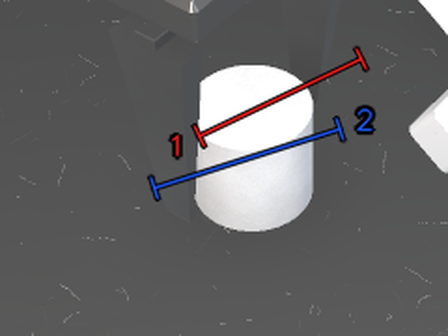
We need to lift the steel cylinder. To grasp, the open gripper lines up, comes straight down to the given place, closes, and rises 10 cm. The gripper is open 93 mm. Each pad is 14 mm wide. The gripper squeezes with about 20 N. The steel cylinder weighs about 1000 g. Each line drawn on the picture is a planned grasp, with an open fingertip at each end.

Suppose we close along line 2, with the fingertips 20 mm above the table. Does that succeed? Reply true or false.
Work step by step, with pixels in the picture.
Open fingertips: (154, 188) and (339, 129)
Way in: clear.
The fingers overlap it by 32 mm from their tips.
Width at the pads: 56 mm
Once gripped, the pads press on it head-on.
Weight: about 1000 g
Center of mass: (252, 147), 0 mm horizontally from the middle of where it's gripped
The pads can hold that.
Answer: true
